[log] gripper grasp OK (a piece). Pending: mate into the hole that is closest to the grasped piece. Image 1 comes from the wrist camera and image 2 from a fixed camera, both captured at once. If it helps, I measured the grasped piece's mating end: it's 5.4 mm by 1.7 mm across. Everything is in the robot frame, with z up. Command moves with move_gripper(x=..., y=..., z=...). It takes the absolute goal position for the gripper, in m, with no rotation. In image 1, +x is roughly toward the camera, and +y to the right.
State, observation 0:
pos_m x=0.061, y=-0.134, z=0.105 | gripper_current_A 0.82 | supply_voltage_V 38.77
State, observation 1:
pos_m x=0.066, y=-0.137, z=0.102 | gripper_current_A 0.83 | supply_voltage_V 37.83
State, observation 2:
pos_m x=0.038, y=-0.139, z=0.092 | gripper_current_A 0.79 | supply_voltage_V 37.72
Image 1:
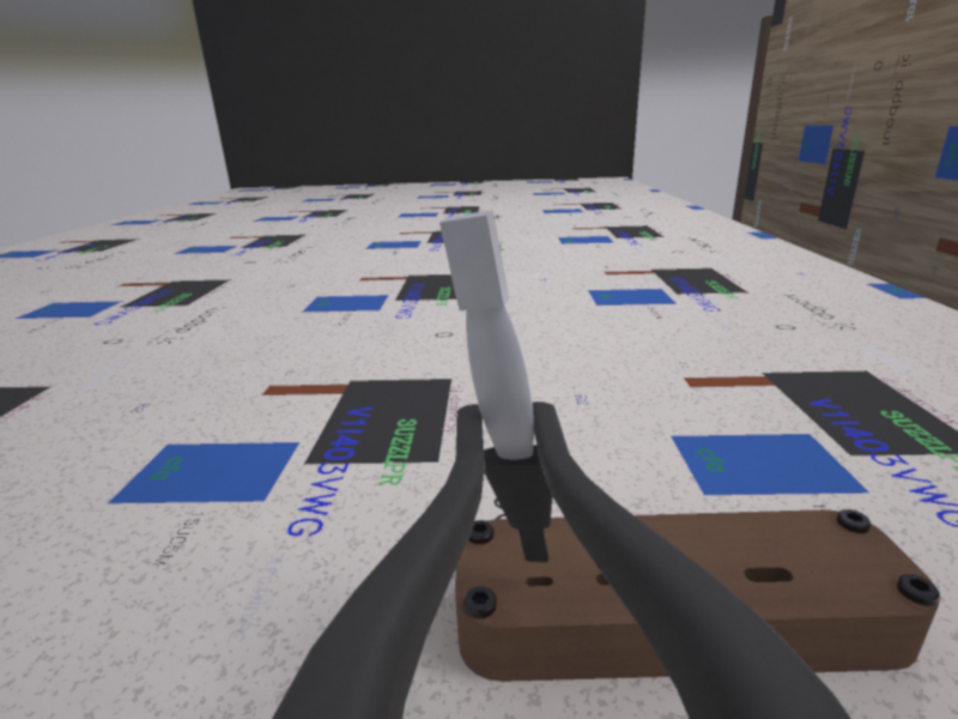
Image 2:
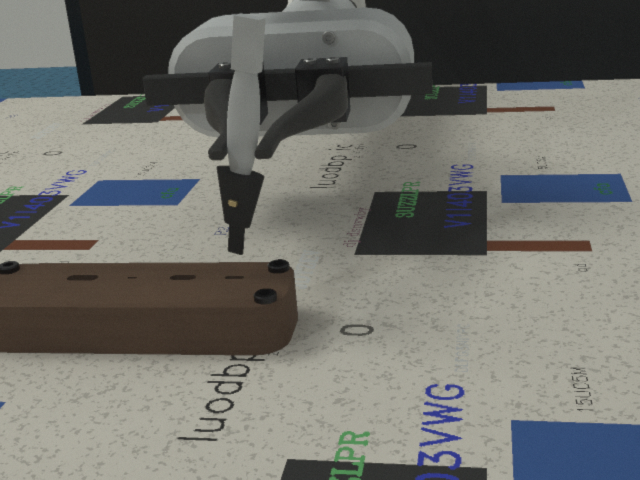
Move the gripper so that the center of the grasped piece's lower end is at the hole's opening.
move_gripper(x=0.037, y=-0.138, z=0.084)
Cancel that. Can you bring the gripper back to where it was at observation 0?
move_gripper(x=0.061, y=-0.134, z=0.105)
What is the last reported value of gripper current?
0.79 A
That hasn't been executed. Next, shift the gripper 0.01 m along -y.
move_gripper(x=0.038, y=-0.149, z=0.092)
